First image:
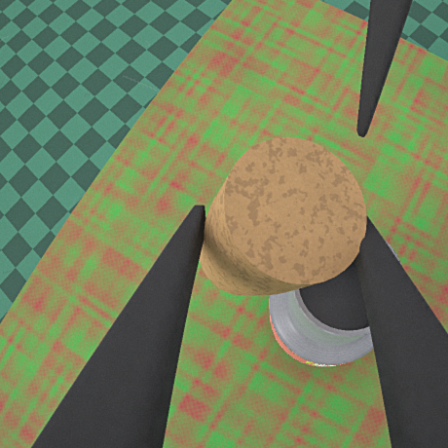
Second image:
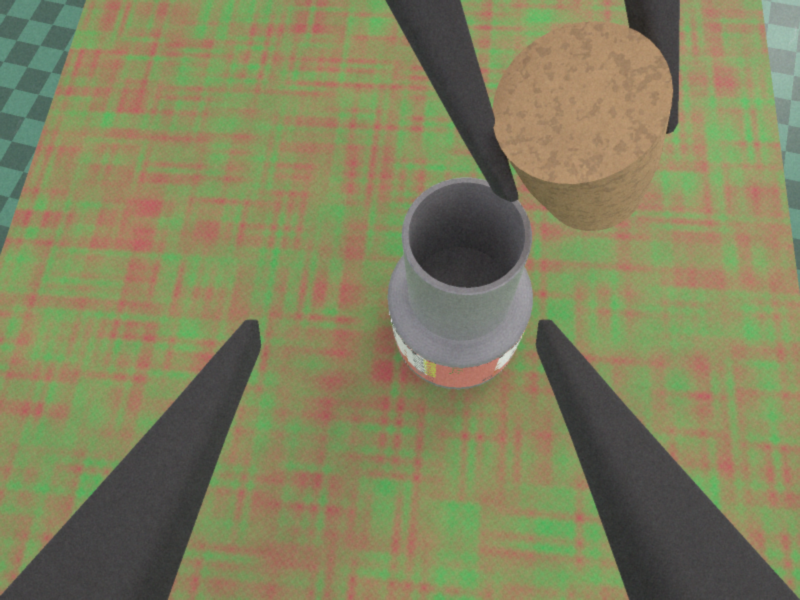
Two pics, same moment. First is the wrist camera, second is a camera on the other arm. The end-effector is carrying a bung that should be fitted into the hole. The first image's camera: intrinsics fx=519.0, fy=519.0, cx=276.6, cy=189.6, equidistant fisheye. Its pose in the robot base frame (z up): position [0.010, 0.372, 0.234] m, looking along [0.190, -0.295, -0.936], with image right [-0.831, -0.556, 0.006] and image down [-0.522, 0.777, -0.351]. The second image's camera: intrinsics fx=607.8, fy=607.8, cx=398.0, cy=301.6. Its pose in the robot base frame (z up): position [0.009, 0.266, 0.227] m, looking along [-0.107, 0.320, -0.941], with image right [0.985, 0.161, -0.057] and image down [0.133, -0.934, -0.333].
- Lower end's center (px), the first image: (241, 251)
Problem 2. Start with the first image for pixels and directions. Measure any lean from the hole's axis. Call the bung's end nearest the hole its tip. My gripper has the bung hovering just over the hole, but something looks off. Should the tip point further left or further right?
Further right.
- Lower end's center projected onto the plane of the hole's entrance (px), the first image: (243, 260)
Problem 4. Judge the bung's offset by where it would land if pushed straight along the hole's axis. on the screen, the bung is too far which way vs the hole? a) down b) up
b
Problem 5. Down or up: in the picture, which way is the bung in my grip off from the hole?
up
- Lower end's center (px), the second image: (593, 182)
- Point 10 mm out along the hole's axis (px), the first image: (354, 273)
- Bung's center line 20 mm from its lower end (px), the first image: (265, 233)
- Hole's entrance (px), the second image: (466, 233)
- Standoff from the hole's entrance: 10.9 mm
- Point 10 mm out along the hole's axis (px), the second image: (468, 215)
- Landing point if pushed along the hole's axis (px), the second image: (583, 204)
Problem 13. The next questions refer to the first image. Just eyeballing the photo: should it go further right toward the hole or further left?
It should go further right.
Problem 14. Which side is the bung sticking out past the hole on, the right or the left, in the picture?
left
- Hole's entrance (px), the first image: (349, 279)
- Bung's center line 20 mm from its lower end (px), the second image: (587, 149)
